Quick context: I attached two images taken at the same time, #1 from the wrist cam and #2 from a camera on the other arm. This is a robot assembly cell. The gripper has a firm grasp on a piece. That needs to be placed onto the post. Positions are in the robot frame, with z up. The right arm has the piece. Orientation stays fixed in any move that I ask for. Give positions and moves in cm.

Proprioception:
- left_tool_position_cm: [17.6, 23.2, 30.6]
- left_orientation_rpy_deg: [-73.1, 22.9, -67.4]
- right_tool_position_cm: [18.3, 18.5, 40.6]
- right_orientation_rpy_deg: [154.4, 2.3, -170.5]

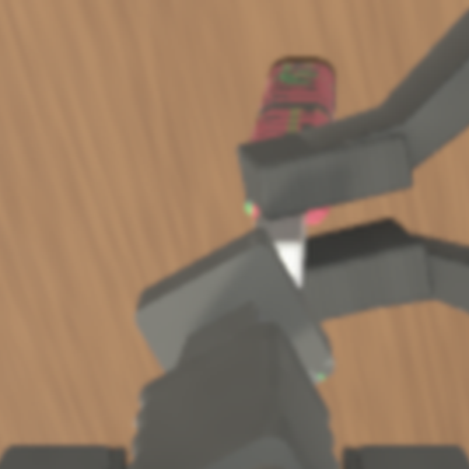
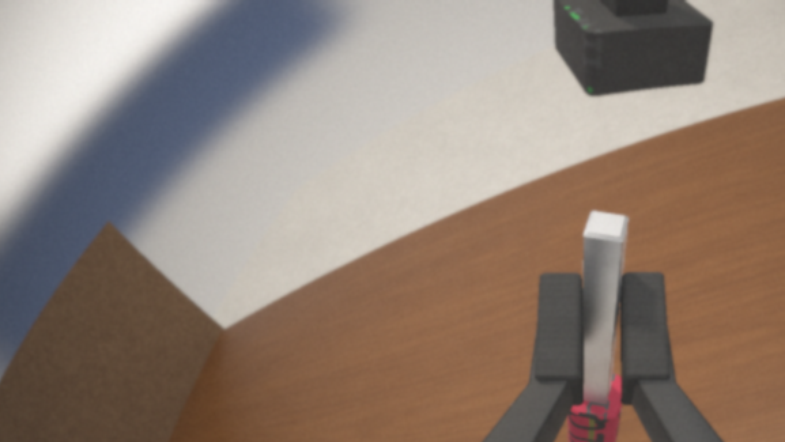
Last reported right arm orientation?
[154.4, 2.3, -170.5]

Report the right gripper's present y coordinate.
18.5
